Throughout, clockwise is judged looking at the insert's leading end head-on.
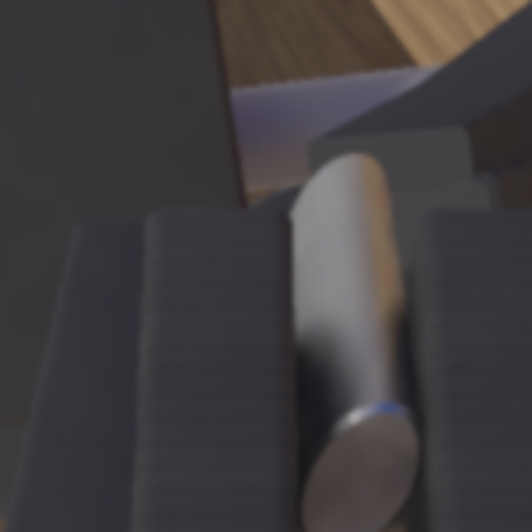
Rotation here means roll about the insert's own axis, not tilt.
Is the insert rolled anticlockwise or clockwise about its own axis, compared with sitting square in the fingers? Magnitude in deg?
anticlockwise, 24°
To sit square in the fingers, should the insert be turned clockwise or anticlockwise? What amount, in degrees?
clockwise, 24°
